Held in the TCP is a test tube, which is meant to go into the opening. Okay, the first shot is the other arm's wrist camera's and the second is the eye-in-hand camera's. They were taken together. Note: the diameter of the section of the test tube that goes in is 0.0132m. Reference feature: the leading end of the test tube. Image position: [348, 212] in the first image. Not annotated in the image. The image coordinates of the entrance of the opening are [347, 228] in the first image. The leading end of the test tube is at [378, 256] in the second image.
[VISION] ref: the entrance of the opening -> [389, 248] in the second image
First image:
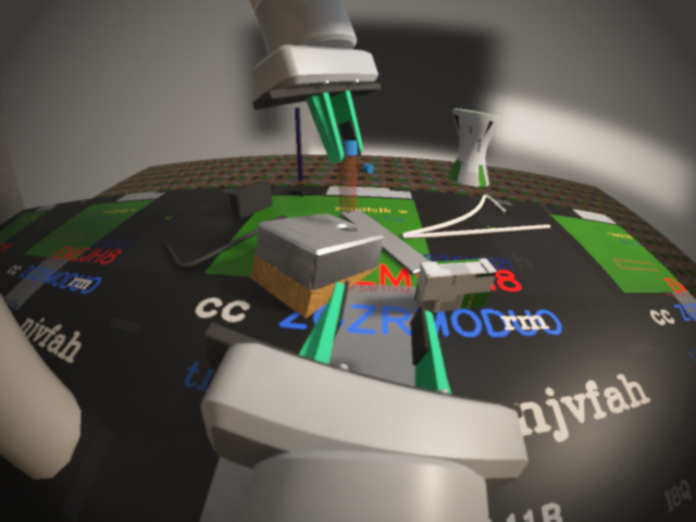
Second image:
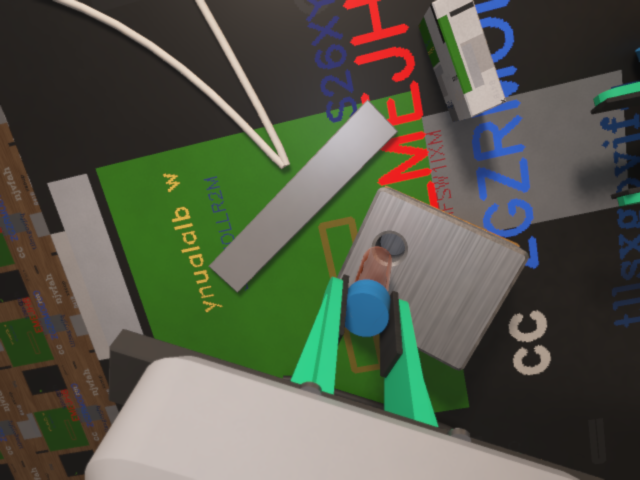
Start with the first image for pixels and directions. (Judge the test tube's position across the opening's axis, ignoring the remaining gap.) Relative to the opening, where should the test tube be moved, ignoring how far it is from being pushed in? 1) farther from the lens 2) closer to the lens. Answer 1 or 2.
2
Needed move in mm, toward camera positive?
4.2 mm
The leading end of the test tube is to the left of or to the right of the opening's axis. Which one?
Left
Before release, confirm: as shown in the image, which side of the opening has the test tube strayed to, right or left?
Left
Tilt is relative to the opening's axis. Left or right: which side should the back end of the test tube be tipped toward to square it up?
Right
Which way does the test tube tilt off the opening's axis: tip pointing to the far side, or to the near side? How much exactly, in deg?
0°
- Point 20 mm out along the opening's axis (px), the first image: [351, 203]
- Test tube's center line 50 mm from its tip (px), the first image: [346, 148]
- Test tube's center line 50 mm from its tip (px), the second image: [365, 307]
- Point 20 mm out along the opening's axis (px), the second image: [384, 255]
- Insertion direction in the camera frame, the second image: [0.27, -0.13, 0.95]
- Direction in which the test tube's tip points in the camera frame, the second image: [0.22, -0.31, 0.93]
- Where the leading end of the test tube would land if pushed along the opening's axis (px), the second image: [381, 252]
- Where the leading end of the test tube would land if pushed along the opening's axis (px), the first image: [346, 226]
